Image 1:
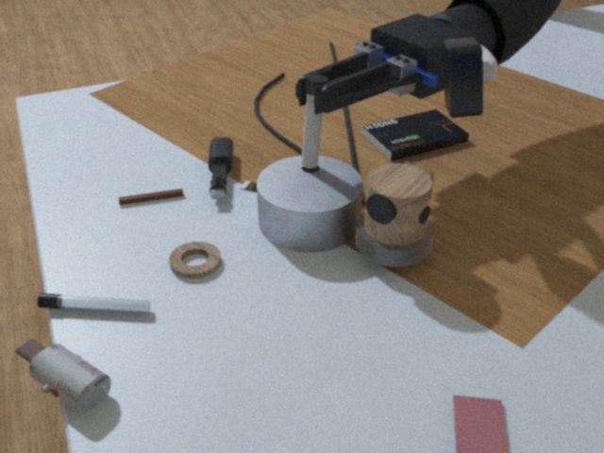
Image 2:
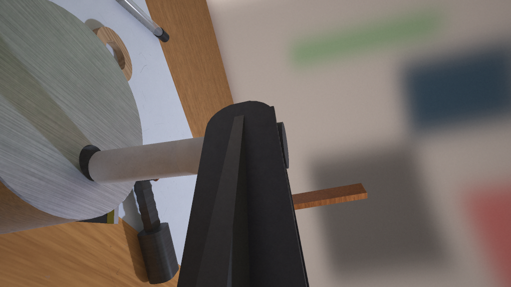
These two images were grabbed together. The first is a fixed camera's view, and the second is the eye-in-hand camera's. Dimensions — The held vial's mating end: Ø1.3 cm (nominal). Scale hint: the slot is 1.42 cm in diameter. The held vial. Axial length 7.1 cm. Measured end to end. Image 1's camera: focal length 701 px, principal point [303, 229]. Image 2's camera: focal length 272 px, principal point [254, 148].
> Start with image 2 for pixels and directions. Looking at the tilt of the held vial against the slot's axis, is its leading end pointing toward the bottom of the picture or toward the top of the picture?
Up
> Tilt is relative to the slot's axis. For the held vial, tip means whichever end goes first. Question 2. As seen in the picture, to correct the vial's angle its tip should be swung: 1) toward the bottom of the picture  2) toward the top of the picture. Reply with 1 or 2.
1
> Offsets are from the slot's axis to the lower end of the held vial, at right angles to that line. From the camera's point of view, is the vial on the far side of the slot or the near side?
The far side
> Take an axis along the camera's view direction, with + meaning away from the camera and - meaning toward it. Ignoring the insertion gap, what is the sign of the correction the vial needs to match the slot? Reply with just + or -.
-
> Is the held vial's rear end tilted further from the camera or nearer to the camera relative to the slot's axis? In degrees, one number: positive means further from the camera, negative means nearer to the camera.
-4
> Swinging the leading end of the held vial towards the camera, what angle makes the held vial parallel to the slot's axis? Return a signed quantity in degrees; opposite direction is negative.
4
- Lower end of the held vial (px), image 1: [309, 164]
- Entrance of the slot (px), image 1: [310, 168]
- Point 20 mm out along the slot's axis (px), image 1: [310, 145]
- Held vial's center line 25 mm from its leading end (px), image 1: [312, 135]
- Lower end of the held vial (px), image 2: [100, 167]
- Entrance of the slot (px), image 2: [93, 162]
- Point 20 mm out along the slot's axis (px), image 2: [142, 153]
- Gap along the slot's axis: 2 mm
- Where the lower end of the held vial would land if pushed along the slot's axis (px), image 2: [96, 168]
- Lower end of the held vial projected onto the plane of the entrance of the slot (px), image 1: [309, 166]
